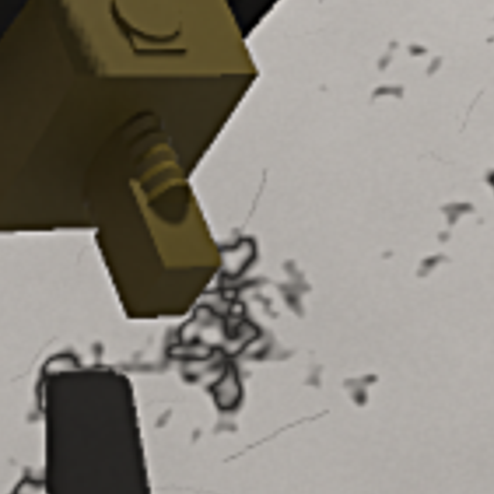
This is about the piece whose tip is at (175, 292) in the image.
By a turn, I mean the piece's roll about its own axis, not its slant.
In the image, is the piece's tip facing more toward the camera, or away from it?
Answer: Toward
